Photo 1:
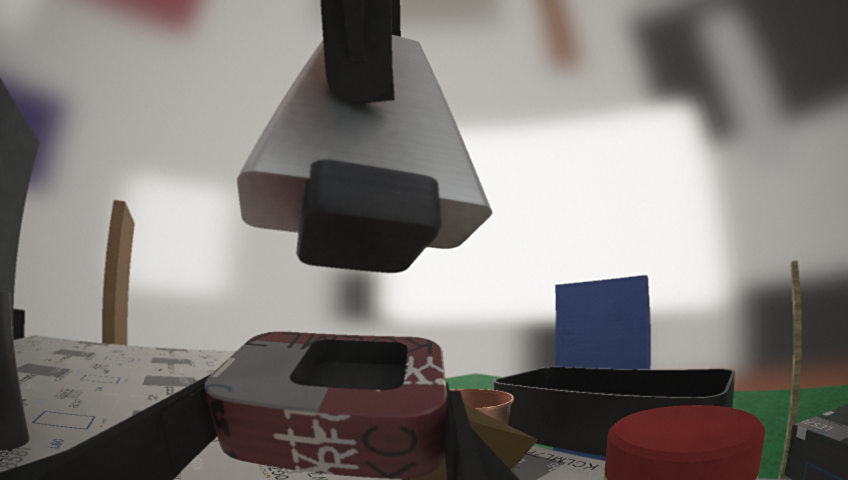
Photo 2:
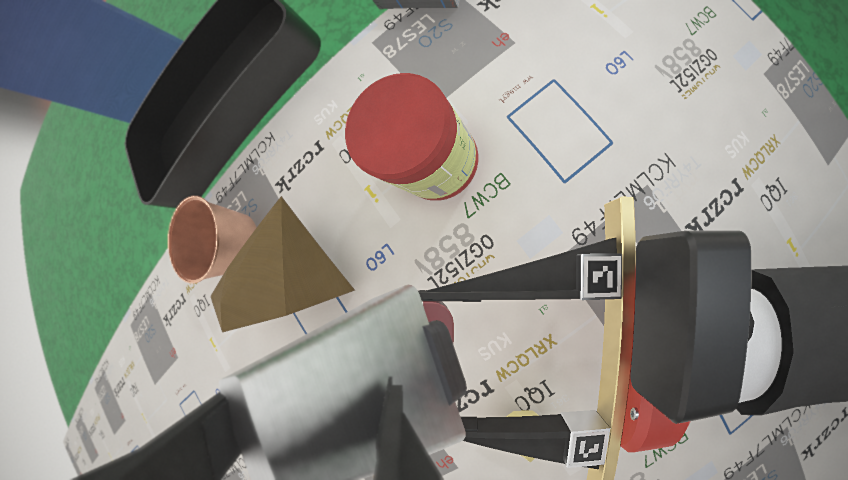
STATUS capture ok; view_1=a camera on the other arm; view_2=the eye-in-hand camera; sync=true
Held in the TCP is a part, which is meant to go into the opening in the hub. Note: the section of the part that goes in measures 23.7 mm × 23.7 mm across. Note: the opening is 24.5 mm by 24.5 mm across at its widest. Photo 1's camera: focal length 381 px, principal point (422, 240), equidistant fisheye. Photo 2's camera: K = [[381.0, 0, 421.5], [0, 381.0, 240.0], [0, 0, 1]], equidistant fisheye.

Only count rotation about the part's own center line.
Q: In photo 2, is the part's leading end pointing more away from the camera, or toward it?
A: Away
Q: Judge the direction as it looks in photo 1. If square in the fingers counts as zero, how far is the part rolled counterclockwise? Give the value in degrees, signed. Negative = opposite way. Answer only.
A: -22
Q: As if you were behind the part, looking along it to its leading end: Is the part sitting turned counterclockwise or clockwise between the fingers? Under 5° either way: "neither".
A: Counterclockwise
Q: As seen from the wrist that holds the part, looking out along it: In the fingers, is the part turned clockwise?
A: No
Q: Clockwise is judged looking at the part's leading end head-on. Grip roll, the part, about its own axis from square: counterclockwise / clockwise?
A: Clockwise
